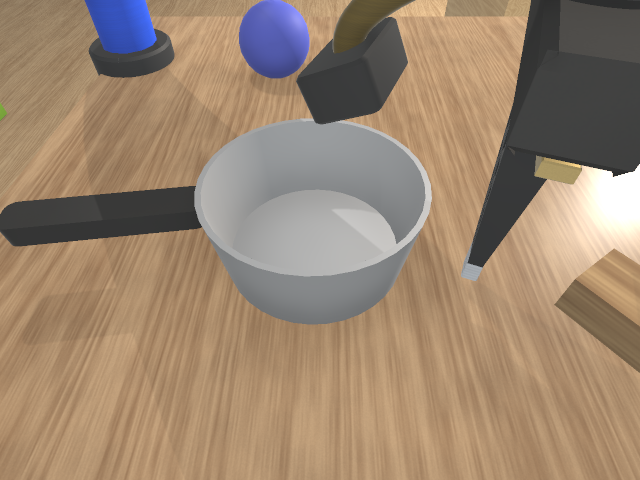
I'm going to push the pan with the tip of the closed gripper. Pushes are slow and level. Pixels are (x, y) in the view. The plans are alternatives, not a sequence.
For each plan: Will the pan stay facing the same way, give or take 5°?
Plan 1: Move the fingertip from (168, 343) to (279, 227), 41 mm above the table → Yes.
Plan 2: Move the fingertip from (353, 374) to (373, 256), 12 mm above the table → No.
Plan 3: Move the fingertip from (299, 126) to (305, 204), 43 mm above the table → Yes.
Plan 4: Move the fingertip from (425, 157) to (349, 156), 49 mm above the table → No.
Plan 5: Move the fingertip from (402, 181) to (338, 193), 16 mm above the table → No.
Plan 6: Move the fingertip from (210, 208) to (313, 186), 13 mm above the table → No.
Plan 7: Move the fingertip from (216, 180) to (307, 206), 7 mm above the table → No.
